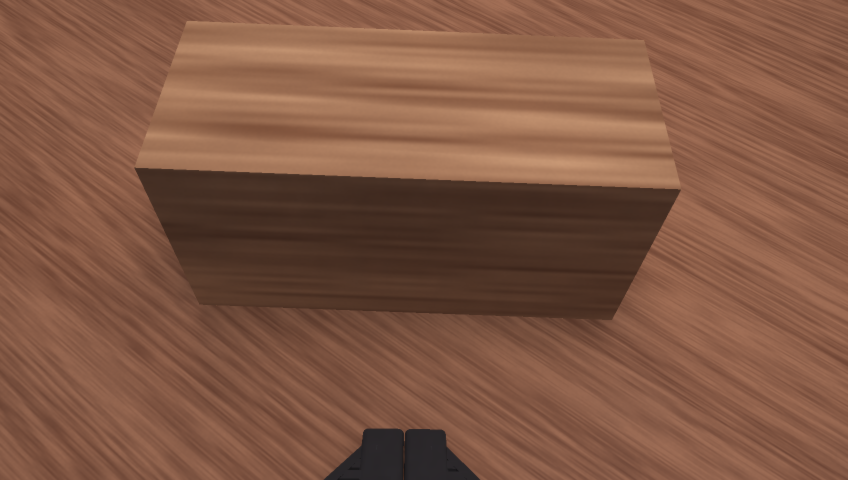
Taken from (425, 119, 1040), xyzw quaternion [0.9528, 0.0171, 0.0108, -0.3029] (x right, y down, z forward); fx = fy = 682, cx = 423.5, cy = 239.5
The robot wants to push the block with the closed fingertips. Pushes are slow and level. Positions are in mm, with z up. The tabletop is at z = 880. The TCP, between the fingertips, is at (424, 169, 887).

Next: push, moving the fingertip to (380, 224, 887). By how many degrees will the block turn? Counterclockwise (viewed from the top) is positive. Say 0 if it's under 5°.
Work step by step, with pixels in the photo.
The push goes from (404, 453) to (251, 244).
In the photo, it goes mostly up.
The center of mass is at (411, 178). Projected to the push's height, it's at (409, 226).
The push's line passes left of the center of mass.
Pushing up, left of the center of mass, turns it clockwise.
Answer: -18
